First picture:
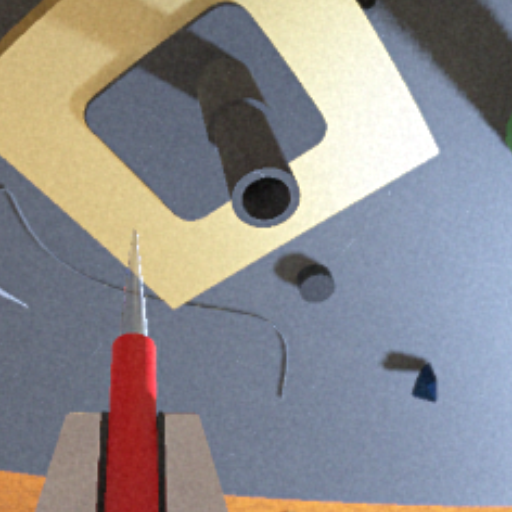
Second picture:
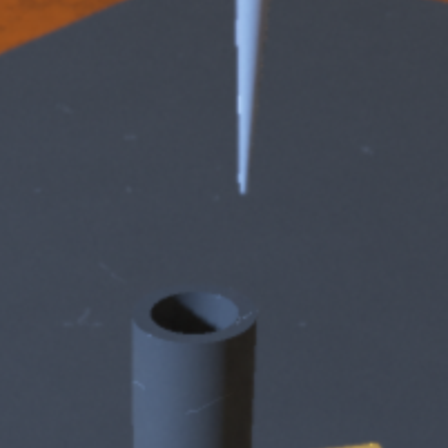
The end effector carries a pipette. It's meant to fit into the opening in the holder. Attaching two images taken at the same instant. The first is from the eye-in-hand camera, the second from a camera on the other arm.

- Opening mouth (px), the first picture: (266, 199)
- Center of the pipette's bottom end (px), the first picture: (134, 231)
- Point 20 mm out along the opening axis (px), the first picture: (282, 249)
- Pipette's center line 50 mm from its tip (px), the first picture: (132, 397)
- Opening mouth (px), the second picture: (194, 312)
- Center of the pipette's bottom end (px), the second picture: (244, 191)
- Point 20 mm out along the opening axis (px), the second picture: (196, 173)
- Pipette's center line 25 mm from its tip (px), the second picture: (252, 24)
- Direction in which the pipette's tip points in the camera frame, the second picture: [0.06, 0.79, 0.61]
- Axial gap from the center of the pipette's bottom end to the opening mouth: 3.4 mm
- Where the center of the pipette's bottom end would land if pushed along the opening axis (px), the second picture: (243, 212)
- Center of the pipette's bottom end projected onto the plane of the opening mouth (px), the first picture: (134, 223)
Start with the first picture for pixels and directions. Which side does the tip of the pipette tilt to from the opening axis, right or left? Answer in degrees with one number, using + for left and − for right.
0
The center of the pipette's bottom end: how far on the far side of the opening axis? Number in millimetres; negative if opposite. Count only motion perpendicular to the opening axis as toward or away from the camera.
1.5
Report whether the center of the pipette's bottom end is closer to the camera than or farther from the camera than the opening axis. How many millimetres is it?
Farther, 1.5 mm
